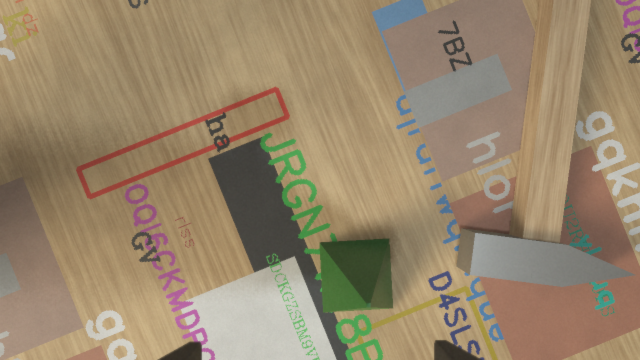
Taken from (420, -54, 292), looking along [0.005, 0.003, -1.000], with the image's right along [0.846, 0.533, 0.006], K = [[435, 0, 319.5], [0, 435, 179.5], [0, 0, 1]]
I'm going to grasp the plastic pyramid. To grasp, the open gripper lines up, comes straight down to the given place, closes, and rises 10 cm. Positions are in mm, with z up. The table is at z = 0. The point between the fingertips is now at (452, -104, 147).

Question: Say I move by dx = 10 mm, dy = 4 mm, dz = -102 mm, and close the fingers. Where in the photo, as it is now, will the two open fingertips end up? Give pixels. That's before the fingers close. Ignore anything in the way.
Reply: (268, 288) and (404, 288)

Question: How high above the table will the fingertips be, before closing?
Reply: 45 mm

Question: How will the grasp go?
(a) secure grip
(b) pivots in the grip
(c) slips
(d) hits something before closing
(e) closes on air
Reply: a
